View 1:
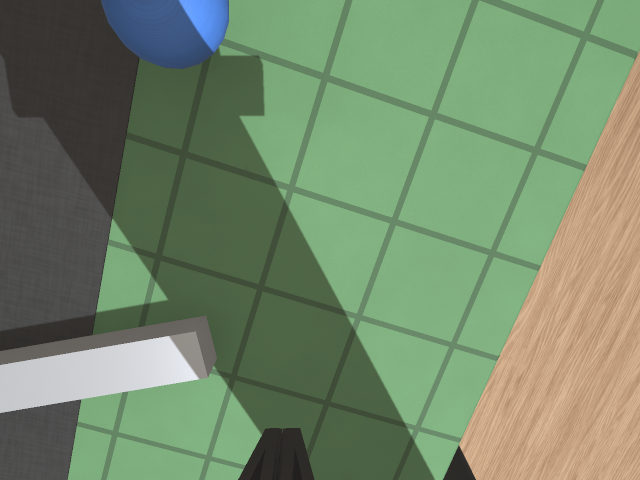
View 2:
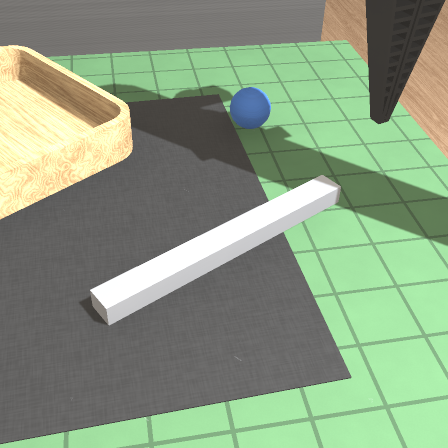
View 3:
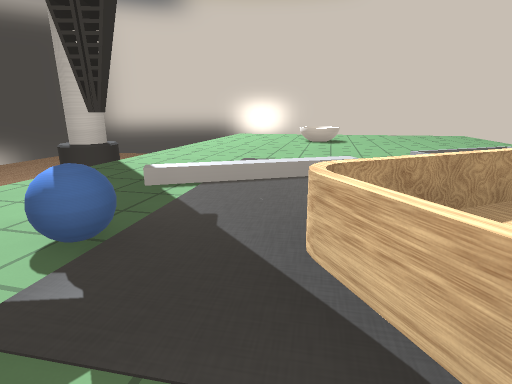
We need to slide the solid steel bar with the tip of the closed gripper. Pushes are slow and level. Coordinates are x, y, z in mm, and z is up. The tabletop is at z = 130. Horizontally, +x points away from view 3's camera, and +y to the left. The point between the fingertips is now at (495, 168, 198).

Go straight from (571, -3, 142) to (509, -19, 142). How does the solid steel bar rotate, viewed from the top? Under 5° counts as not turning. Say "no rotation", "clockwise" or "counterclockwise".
clockwise
